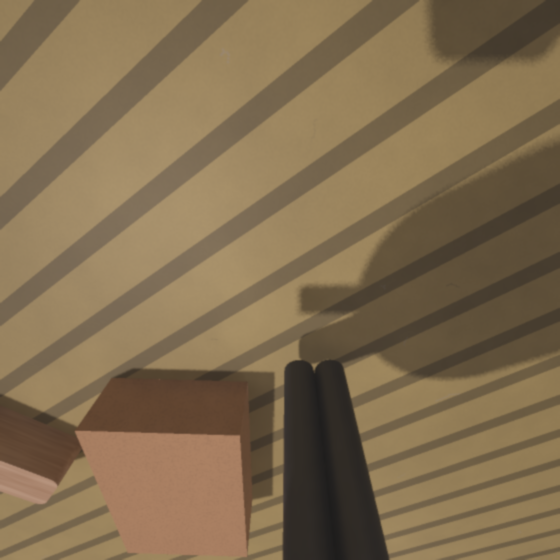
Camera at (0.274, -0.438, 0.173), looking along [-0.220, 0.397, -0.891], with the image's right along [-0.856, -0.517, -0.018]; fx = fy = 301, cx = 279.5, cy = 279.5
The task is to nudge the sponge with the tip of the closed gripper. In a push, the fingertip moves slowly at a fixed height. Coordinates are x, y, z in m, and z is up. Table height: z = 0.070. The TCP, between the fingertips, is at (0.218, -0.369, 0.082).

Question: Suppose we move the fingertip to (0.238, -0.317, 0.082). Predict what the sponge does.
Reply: It slides, and turns counterclockwise by about 20° (seen from above).
